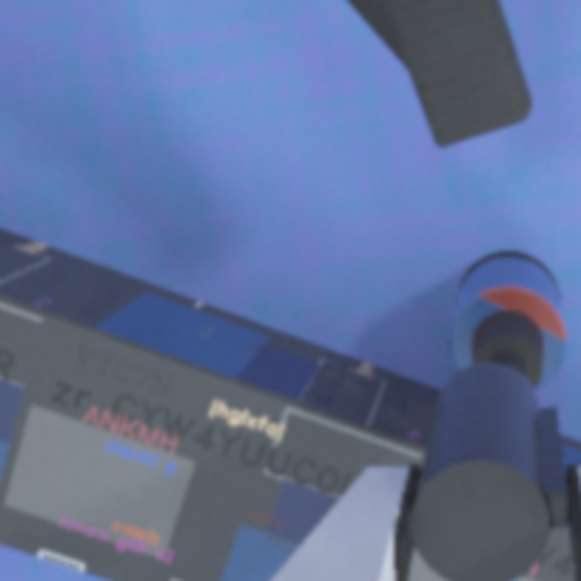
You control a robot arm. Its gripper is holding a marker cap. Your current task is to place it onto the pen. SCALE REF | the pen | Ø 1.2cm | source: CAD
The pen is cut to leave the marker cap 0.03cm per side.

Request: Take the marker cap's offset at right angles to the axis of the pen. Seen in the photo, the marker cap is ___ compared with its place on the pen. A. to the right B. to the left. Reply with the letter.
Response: B
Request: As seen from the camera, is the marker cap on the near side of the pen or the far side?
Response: far
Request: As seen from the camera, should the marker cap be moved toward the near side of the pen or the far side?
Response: near
